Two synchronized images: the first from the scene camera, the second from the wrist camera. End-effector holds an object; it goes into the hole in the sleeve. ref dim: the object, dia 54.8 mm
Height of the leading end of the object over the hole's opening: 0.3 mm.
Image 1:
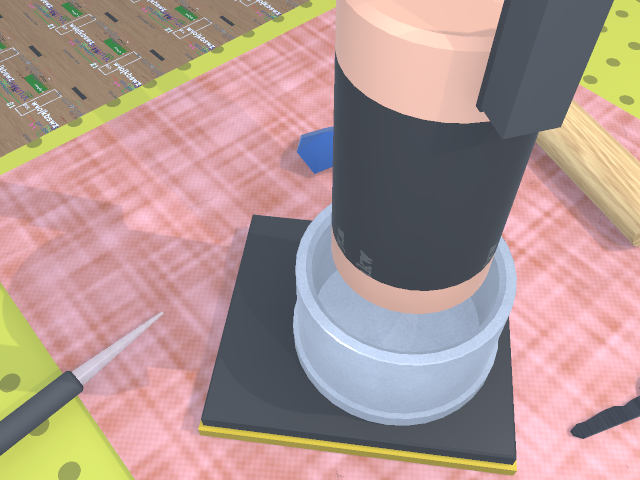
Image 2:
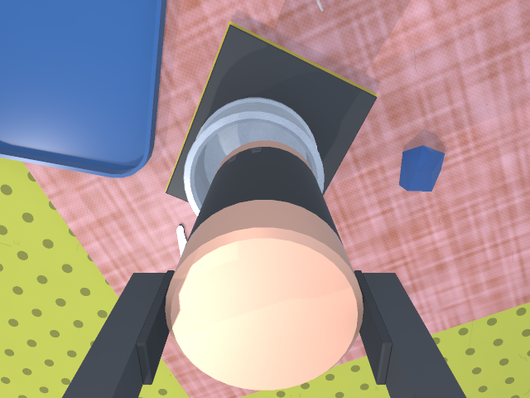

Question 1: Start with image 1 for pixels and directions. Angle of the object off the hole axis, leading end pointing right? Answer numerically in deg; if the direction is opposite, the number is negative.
0
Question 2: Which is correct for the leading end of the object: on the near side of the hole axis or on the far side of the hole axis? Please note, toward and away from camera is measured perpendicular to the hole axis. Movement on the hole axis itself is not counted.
Far side
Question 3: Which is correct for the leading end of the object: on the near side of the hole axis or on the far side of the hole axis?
Far side
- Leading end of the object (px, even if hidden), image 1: (409, 248)
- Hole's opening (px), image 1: (405, 264)
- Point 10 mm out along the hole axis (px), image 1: (408, 247)
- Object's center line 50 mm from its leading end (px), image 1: (428, 144)
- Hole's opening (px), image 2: (253, 183)
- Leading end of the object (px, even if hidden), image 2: (264, 190)
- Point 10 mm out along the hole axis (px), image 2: (253, 189)
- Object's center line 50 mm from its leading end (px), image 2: (264, 232)
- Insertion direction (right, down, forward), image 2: [0.00, -0.37, 0.93]
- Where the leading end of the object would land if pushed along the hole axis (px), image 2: (264, 189)
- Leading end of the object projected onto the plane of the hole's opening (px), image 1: (409, 249)
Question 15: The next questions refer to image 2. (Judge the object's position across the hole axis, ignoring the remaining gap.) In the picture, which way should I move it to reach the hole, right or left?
left
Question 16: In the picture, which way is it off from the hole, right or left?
right
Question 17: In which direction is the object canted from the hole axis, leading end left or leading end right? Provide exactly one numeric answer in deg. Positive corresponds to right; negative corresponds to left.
0
